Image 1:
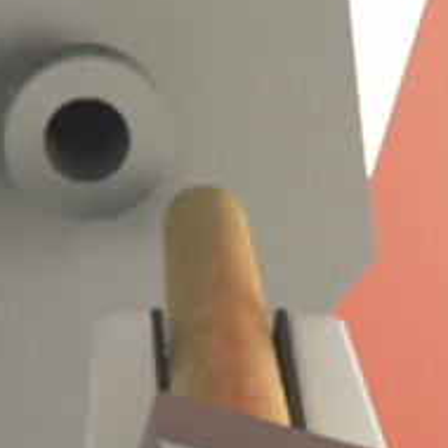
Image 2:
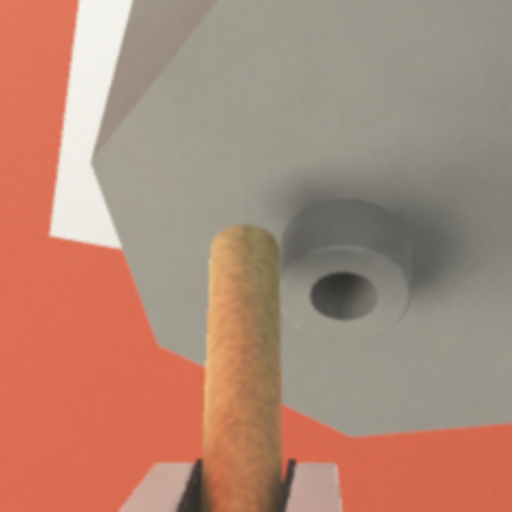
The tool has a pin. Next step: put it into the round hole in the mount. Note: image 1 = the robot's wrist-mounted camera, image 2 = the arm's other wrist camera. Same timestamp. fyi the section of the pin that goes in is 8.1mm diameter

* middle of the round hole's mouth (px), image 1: (86, 140)
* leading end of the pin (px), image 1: (204, 224)
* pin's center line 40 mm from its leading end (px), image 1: (223, 385)
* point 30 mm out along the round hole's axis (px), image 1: (102, 217)
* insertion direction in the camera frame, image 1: [0.00, -0.17, 0.99]
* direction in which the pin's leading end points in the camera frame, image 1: [0.08, -0.21, 0.97]
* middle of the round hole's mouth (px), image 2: (344, 296)
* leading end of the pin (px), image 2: (245, 250)
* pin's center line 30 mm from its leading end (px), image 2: (242, 441)
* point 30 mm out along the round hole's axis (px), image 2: (335, 494)
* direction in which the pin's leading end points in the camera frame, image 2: [-0.08, -0.64, 0.76]
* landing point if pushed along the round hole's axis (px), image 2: (245, 247)
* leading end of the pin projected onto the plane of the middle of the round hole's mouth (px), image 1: (203, 223)
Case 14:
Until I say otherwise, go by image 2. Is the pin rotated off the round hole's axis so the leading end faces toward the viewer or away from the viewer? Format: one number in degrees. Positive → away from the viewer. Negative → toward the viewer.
3
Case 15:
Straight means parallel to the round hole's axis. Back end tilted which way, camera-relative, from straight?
Toward the camera.
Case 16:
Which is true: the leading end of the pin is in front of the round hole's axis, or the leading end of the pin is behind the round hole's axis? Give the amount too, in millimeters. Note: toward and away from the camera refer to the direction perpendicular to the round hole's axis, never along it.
in front, 6.9 mm
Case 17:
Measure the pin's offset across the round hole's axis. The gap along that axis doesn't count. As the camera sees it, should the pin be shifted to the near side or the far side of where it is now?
the far side
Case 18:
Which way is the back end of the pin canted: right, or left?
It's canted right.
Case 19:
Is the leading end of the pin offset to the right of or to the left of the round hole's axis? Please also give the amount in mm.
left, 12.3 mm
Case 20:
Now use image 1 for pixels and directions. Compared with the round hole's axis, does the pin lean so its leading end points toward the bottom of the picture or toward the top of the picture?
up
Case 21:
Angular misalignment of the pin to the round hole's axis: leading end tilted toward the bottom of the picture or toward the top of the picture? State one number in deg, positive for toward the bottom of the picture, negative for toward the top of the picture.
-2
